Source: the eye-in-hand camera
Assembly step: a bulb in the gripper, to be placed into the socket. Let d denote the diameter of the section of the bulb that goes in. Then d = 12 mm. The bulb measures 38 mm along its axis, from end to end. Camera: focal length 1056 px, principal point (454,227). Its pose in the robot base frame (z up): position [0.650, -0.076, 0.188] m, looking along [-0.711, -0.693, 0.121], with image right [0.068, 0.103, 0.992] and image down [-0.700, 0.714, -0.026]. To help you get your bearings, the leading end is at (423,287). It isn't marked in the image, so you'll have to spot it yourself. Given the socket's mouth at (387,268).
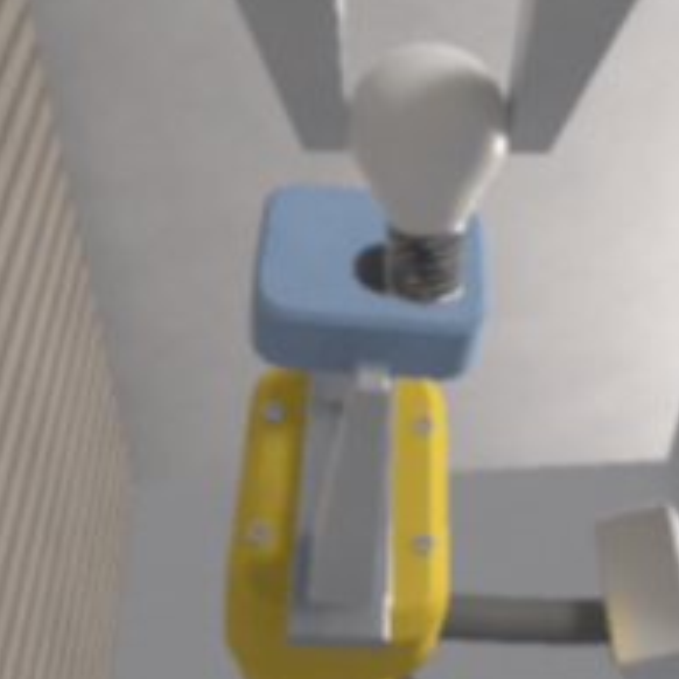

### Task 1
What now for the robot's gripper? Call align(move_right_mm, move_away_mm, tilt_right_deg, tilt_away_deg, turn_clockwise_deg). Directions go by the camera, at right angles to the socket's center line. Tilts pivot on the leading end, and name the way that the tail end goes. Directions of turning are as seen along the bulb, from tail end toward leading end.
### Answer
align(-6.6, 29.7, 8, -18, 0)
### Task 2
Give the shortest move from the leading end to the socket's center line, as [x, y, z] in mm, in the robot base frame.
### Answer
[0.0, -30.4, -0.4]
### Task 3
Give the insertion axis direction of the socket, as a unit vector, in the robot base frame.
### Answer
[-1.00, 0.00, -0.09]
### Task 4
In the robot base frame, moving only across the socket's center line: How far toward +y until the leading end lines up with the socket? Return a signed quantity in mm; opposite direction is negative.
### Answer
-30
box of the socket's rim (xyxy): [352, 243, 422, 295]
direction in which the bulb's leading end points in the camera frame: [-0.03, 0.90, 0.44]
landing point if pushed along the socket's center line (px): (400,400)
